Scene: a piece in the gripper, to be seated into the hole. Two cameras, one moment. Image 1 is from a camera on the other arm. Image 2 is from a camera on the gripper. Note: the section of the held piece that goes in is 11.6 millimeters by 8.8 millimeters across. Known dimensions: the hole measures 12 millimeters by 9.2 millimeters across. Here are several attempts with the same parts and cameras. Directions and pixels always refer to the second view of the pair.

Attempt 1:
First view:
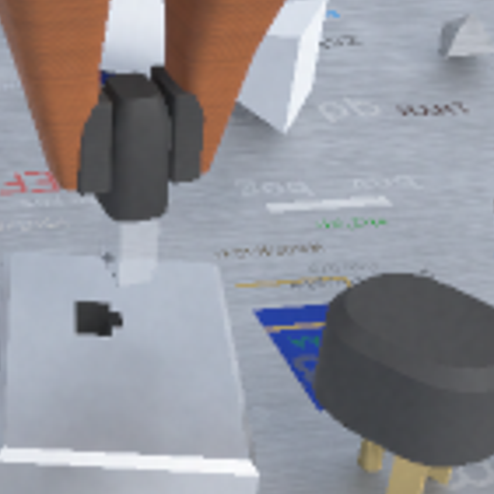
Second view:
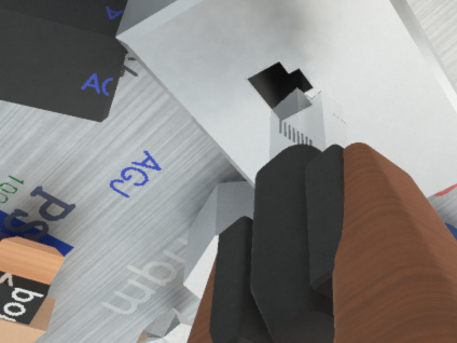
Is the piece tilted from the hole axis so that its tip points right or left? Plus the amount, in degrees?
right, 3°

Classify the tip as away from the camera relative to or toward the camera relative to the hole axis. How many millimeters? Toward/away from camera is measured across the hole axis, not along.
toward, 2.7 mm

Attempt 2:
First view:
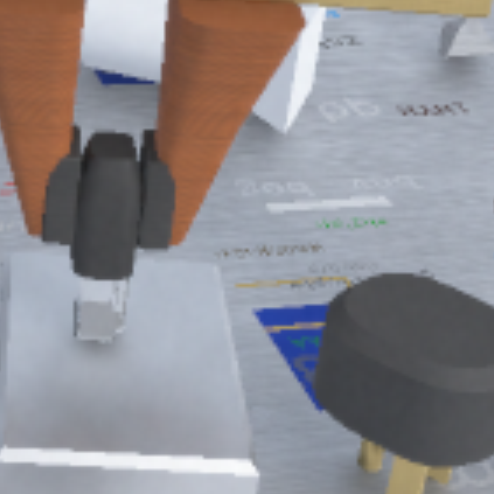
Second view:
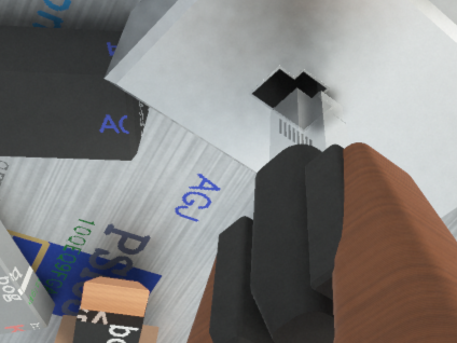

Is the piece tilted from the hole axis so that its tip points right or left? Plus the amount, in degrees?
0°

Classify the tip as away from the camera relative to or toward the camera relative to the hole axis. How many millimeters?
away, 2.8 mm

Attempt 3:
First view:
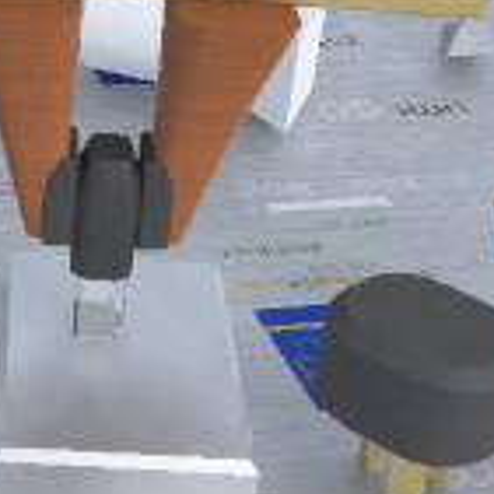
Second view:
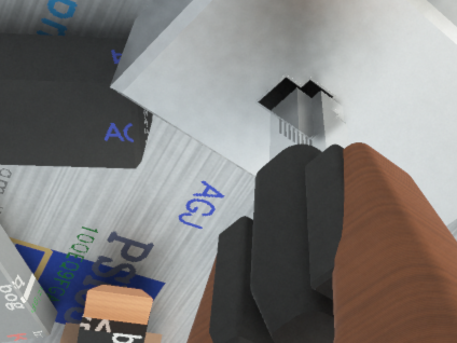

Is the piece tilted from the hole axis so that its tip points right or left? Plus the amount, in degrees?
0°

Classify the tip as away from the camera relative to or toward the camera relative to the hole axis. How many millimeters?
away, 1.8 mm

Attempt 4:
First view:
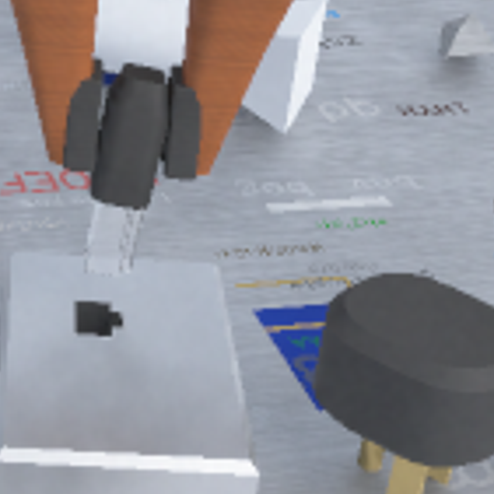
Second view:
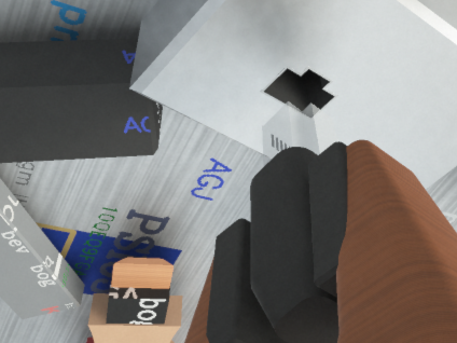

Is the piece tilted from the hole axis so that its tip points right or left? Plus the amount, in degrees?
0°

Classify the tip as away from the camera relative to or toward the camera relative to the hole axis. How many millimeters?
toward, 2.1 mm
